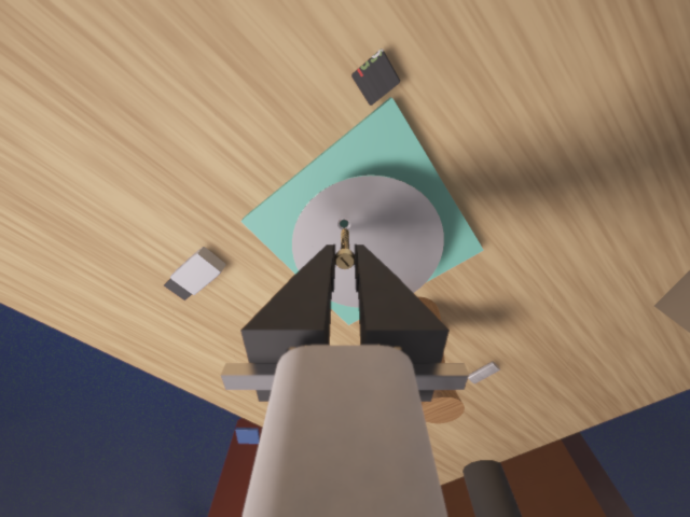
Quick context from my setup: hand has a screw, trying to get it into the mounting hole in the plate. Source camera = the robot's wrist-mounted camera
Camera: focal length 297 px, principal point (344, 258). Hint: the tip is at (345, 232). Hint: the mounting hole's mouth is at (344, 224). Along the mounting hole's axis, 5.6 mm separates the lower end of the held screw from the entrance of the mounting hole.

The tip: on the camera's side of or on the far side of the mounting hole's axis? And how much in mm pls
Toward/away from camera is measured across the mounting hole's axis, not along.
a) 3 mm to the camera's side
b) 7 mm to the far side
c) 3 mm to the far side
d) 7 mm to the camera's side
c
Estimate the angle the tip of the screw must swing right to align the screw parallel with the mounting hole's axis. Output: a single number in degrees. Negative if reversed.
0
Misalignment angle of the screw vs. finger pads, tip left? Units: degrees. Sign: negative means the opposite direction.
0
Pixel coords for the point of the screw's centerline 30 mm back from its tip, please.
(345, 254)
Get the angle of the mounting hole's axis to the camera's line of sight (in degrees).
25 degrees
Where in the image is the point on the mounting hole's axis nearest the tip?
(344, 227)
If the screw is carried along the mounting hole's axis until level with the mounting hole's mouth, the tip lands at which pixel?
(345, 228)
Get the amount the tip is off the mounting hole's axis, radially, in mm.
3 mm
